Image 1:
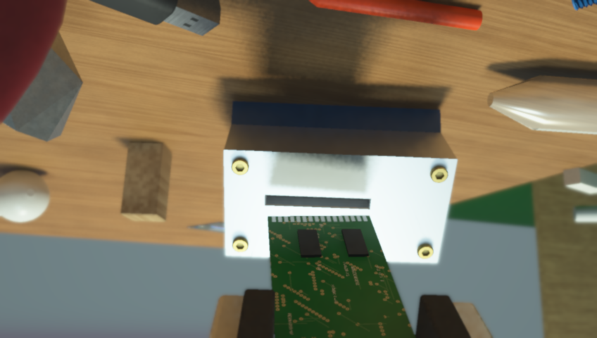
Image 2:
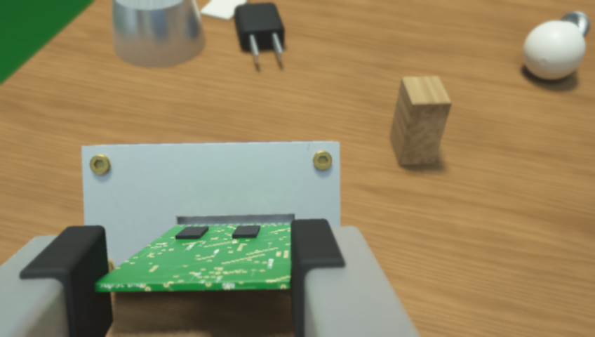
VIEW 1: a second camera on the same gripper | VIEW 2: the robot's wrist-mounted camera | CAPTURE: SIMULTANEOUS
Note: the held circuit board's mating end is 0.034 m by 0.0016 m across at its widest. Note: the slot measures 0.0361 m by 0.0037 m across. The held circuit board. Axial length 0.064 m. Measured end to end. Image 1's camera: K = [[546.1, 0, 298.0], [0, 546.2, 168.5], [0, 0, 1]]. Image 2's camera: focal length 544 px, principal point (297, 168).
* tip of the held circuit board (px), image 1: (318, 217)
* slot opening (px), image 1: (317, 202)
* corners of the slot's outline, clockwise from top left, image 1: (265, 195), (370, 199), (368, 208), (265, 204)
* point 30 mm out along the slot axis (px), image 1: (321, 252)
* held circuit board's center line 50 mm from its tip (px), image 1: (341, 322)
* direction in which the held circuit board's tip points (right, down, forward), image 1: [-0.08, -0.45, 0.89]
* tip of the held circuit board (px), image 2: (235, 226)
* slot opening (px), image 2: (236, 221)
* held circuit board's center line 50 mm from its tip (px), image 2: (205, 267)
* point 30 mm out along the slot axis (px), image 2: (232, 239)
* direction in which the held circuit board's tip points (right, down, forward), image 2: [0.00, -0.06, 1.00]
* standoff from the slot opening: 10 mm
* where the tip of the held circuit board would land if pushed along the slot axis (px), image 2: (236, 221)
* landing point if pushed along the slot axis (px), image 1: (317, 202)

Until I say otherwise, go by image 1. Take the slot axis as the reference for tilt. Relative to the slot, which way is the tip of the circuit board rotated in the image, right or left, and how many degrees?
Left, 5 degrees

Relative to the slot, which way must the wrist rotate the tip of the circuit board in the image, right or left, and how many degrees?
Right, 5 degrees

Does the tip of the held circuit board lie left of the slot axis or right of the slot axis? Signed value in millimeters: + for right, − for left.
0

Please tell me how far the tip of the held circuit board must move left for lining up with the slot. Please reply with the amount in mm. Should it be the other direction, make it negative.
0

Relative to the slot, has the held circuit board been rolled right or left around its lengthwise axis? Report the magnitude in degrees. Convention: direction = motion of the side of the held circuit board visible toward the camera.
0 degrees

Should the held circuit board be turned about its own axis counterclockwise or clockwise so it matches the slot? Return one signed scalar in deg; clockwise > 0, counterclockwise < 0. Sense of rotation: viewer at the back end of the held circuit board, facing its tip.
0
